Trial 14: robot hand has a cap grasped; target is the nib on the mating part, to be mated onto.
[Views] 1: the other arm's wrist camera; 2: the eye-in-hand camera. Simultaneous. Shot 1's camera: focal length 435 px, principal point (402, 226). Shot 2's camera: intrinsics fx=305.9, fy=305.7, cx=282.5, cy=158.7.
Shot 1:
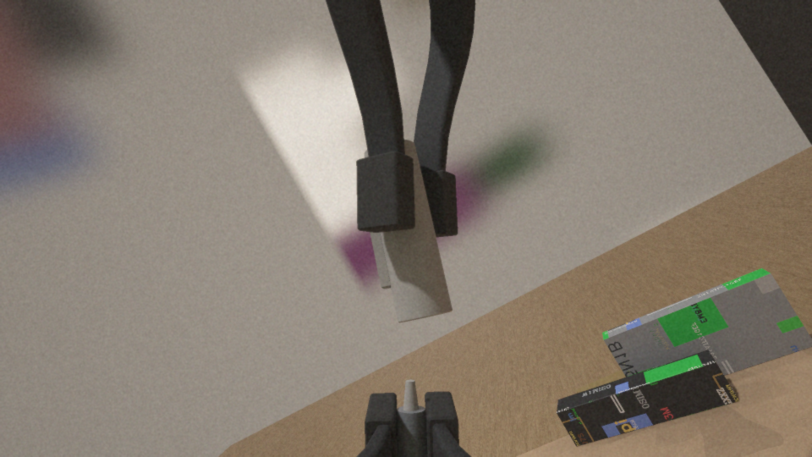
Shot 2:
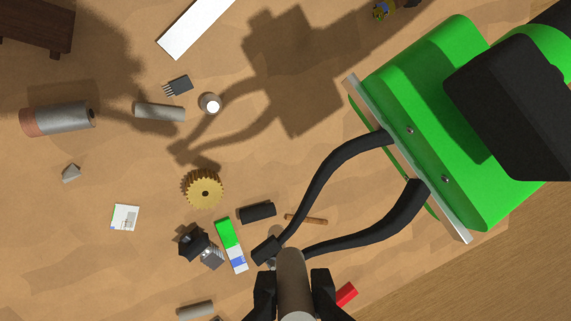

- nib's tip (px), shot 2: (273, 268)
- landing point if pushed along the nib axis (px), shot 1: (428, 393)
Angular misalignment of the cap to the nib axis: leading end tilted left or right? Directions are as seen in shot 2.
left
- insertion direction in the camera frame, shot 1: [0.03, 0.99, -0.12]
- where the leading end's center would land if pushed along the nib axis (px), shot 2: (289, 247)
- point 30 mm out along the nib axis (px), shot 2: (270, 294)
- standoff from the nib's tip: 18.6 mm
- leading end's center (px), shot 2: (290, 259)
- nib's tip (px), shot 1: (410, 380)
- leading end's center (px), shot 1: (425, 317)
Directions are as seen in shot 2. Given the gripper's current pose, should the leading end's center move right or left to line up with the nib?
left
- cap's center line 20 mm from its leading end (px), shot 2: (292, 284)
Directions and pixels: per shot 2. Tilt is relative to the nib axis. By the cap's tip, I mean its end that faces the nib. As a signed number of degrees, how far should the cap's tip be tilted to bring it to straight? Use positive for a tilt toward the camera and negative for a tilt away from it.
-10°
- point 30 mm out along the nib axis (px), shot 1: (407, 273)
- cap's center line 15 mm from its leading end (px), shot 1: (412, 259)
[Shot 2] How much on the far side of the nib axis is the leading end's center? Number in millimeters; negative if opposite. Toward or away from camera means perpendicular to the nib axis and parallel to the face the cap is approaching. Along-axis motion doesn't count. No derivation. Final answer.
-12.6
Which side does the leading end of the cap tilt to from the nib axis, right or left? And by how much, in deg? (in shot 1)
10 degrees right
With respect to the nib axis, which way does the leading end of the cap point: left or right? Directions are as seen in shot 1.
right
